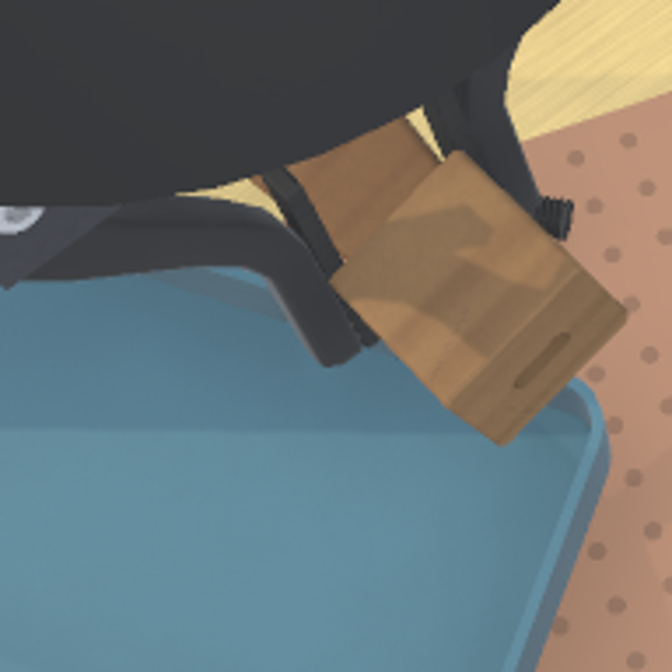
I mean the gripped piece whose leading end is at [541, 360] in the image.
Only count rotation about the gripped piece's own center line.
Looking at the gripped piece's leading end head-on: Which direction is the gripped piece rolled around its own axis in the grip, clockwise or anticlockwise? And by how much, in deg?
anticlockwise, 14.4 degrees

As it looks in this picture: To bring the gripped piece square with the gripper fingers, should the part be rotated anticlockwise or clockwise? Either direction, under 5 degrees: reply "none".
clockwise
